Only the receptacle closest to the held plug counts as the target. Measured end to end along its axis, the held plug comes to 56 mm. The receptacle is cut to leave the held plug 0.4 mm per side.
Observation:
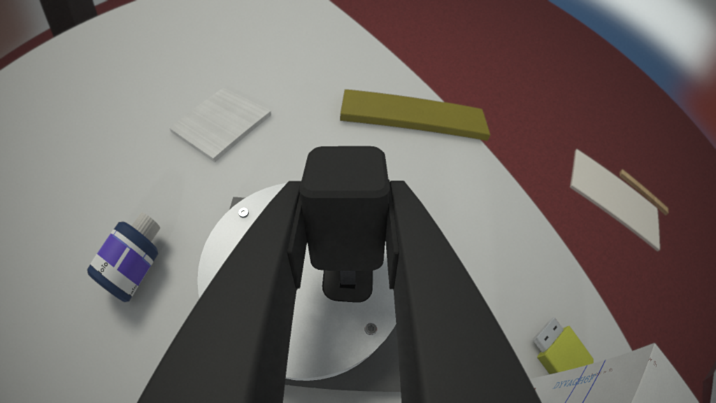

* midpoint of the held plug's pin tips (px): [348, 272]
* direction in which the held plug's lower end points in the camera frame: [0.00, 0.78, 0.63]

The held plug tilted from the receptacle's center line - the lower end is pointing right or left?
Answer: right
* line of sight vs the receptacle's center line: 22°

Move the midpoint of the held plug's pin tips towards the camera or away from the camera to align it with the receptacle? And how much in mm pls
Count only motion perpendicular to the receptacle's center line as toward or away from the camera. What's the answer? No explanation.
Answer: away, 0.7 mm

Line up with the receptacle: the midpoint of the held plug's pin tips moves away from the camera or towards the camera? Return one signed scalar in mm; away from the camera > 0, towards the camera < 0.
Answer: 0.7
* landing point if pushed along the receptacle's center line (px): [348, 274]
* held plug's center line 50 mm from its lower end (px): [345, 180]
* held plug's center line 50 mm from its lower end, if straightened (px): [357, 212]

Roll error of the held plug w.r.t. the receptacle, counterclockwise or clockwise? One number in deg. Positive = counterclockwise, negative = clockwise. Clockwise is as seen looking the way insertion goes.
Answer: 2
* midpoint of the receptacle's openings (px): [348, 272]
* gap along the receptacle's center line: 2.3 mm

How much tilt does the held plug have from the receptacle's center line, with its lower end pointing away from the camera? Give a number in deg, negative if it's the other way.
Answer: -16

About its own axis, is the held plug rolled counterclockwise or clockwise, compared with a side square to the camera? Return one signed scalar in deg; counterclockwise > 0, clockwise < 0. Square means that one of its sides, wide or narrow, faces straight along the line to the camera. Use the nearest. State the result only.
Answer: -3
